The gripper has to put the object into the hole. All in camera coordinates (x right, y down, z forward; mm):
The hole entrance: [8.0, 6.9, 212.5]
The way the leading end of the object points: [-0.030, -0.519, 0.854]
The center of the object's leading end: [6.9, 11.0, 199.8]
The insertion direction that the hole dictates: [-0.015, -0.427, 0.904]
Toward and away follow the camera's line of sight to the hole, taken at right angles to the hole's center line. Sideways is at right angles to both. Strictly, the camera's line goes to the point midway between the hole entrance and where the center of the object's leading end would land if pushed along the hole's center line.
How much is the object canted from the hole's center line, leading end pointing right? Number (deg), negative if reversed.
0
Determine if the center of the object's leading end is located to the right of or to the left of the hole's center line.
Left
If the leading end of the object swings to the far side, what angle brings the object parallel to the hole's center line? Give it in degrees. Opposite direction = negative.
6
